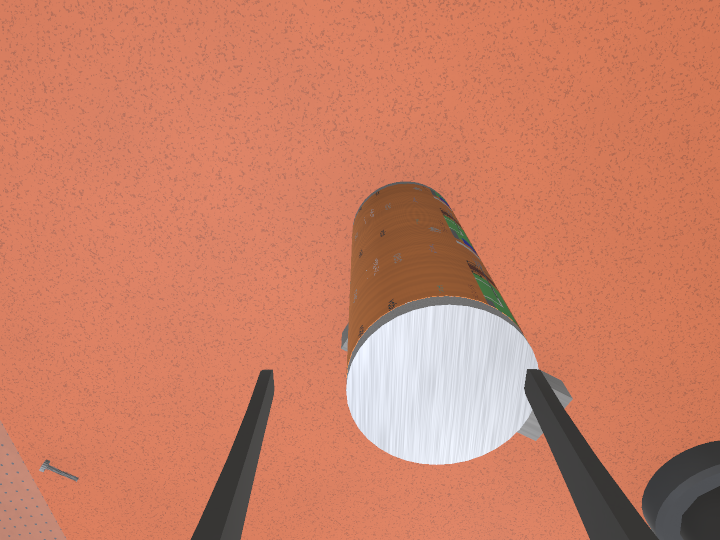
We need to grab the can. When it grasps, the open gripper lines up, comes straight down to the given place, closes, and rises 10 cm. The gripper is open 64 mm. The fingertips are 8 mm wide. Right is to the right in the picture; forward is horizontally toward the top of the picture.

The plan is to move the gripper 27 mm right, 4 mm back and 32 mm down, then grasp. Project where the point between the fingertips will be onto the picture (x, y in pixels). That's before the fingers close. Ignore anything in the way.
(477, 330)

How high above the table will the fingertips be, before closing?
110 mm

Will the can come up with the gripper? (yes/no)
no

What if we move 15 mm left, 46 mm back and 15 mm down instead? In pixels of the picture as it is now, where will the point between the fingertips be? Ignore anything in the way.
(343, 472)

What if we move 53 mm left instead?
(192, 379)

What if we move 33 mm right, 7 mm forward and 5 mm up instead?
(539, 367)

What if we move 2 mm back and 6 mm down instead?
(397, 372)
